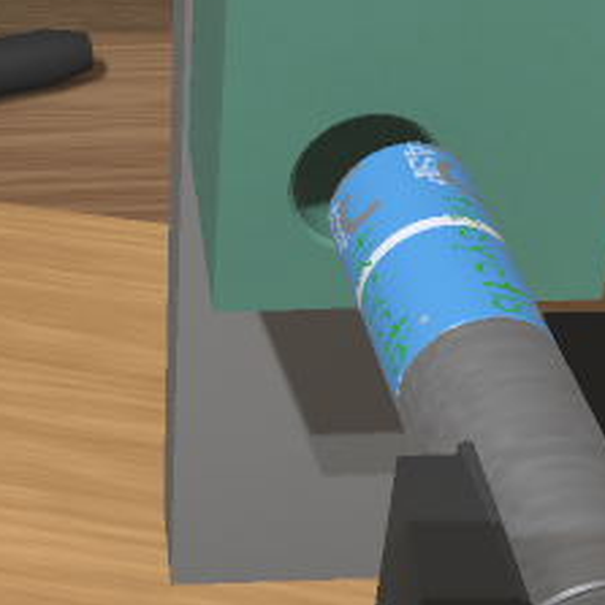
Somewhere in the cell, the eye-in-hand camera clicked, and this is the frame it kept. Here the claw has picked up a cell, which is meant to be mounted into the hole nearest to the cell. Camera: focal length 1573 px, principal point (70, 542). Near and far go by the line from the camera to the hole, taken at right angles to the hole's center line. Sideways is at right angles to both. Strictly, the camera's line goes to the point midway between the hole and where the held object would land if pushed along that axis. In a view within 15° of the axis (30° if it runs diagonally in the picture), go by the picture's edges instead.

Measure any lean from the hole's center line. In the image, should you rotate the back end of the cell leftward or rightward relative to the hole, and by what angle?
Leftward, 4°
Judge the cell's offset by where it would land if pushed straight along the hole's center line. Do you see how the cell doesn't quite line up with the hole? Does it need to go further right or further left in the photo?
It needs to go further left.
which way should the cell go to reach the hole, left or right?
left
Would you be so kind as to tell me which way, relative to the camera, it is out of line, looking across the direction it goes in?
Toward the camera
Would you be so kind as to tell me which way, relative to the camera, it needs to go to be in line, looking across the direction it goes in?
Away from the camera
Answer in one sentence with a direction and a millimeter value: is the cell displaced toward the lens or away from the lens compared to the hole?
It is displaced 1.2 mm toward the lens.
